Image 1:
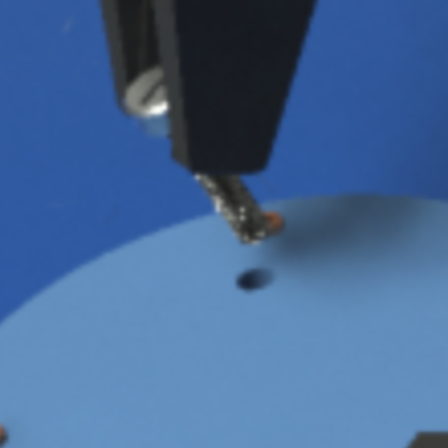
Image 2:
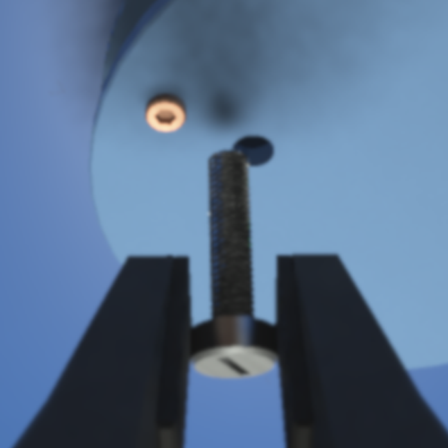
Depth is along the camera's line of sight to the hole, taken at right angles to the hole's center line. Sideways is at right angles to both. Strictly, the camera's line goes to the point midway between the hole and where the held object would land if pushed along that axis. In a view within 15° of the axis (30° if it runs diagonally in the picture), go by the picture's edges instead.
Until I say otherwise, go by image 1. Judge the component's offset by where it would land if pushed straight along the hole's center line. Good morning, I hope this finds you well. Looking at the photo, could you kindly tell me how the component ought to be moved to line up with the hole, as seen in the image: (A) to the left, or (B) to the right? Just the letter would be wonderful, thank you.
A
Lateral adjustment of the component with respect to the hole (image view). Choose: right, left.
Left
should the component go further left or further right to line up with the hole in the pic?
further left
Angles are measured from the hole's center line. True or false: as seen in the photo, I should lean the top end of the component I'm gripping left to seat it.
False
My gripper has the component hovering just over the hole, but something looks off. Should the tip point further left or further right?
Further left.
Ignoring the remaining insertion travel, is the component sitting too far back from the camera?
Yes.
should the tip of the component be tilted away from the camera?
no
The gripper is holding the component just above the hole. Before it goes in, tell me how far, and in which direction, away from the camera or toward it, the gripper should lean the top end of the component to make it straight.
6 degrees, away from the camera
